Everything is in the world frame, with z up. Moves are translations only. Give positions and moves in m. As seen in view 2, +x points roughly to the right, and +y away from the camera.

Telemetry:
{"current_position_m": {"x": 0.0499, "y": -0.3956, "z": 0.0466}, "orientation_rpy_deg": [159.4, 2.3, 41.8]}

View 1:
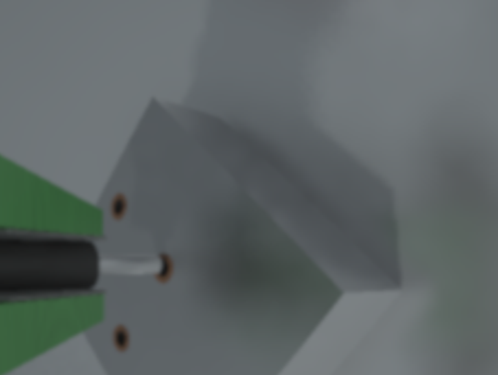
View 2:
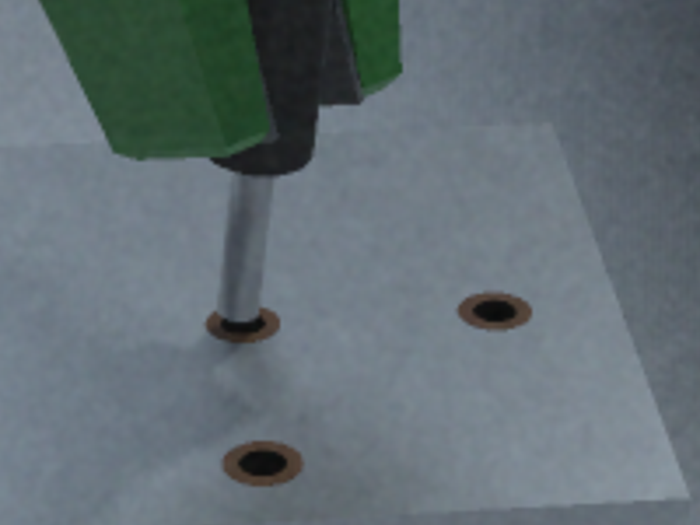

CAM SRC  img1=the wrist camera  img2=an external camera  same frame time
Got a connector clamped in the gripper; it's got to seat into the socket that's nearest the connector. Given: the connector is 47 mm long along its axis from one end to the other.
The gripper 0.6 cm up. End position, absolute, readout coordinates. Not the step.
{"x": 0.0499, "y": -0.3956, "z": 0.0526}

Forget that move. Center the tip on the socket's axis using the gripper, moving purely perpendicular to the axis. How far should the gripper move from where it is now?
{"x": 0.0005, "y": 0.0006, "z": 0.0000}
